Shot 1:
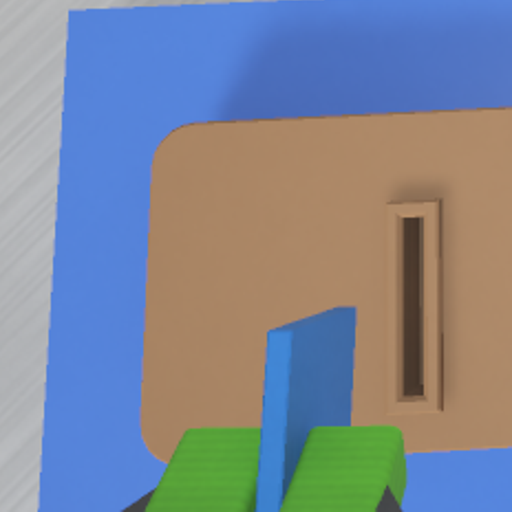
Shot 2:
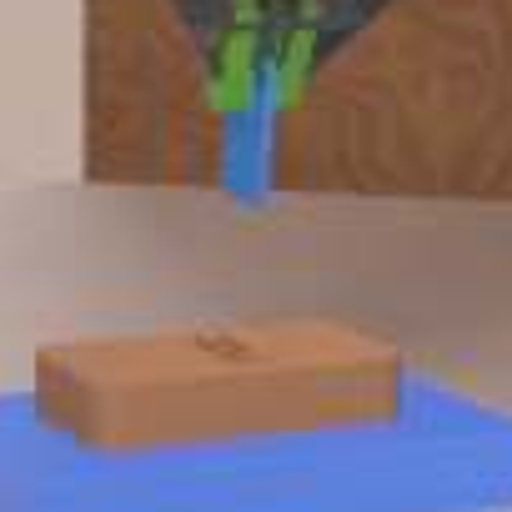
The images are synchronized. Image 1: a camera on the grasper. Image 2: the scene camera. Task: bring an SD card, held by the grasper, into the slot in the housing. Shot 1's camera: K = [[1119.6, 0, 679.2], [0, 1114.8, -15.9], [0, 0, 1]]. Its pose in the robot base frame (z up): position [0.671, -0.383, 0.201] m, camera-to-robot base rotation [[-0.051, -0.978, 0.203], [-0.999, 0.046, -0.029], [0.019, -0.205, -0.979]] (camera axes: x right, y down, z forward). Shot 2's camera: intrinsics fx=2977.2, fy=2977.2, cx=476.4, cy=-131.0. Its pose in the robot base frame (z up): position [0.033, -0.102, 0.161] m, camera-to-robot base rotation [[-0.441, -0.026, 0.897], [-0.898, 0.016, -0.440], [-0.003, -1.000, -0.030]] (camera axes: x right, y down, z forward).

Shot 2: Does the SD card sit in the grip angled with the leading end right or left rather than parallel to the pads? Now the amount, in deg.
4° left
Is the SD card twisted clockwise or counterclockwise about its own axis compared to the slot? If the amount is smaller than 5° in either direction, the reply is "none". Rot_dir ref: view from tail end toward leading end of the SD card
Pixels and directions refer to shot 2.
none
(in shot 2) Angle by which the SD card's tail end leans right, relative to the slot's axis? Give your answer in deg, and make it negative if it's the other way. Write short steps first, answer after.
Leading end at (243, 201)
20 mm back along its center line: (249, 111)
If it were straight, that would be at (242, 111)
The difference has a component of 6.8 px right
At about 4.49 px/mm, that's 6.8 / 4.49 = 1.5 mm
Its tail end leans asin(1.5 / 20) = 4° that way, so its leading end points left
=> 4
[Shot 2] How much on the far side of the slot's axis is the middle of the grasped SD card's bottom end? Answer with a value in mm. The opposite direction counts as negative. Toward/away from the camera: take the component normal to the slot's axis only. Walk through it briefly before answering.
Shot 2: leading end at (243, 201), slot at (231, 342)
Shot 1: leading end at (341, 416), slot at (412, 305)
Let g be the gap along the axis, d the offset away from shot 2's camera, and s the offset to the right in shot 2
s ≈ 2.8 mm
In shot 2 it looks 31.2 mm out along the axis: 0.98 g + 0.19 d = 31.2
In shot 1 it looks 9.0 mm across the axis (down is positive): -0.79 d + 0.61 s = 9.0
Solving: g = 33.6 mm, d = -9.2 mm
=> -9.2
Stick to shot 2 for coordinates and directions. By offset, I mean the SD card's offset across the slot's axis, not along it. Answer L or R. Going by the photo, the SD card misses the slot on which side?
R
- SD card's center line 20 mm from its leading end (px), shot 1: (301, 450)
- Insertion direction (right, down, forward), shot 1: [-0.02, 0.20, 0.98]
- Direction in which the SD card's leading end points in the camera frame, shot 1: [-0.10, 0.21, 0.97]
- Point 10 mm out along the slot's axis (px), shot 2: (231, 298)
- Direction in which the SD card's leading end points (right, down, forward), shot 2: [-0.07, 1.00, -0.01]
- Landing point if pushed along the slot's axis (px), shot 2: (244, 350)
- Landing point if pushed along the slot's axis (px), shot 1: (407, 375)
